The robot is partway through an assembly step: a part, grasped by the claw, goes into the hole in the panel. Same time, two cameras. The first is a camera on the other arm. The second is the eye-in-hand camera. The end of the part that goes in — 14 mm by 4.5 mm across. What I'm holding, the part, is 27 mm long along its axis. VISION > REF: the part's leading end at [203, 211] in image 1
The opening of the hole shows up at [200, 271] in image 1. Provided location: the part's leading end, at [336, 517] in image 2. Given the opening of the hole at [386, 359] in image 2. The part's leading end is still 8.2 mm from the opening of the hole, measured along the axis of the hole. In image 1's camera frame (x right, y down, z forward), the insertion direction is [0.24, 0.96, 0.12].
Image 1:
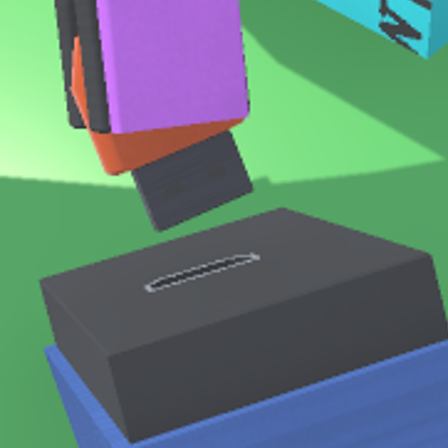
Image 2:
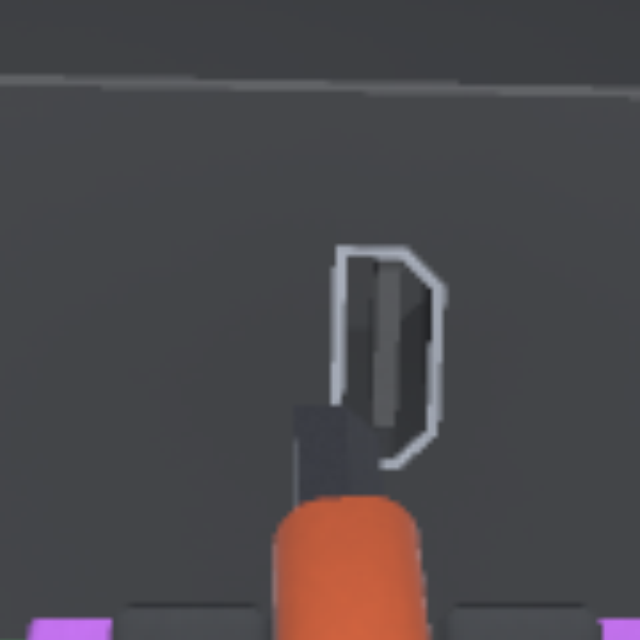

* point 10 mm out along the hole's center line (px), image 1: [182, 200]
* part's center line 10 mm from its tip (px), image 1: [175, 141]
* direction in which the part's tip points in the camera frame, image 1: [0.37, 0.92, 0.09]
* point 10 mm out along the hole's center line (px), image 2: [388, 523]
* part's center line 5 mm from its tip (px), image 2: [341, 598]
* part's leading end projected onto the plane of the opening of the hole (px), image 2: [338, 385]
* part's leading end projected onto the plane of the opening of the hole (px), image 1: [218, 270]

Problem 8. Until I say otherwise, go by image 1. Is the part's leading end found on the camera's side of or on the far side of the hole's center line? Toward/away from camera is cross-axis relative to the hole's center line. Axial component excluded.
camera's side

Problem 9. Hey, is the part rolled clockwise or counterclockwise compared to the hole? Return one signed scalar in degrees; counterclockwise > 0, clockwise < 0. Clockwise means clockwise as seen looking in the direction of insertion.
2

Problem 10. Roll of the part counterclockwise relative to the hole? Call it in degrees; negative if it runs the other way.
2

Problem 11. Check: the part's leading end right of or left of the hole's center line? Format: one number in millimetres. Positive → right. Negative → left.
2.4

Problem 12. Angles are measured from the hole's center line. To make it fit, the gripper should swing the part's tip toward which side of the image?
Left

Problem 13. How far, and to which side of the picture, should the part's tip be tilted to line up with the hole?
8° to the left

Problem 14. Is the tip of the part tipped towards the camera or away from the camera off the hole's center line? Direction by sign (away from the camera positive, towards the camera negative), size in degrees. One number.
-2

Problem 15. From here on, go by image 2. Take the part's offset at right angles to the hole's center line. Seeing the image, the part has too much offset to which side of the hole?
The left

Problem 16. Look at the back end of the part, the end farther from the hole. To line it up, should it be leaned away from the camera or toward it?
Away

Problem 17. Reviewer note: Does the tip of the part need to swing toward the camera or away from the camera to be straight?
The tip needs to swing 7° toward the camera.
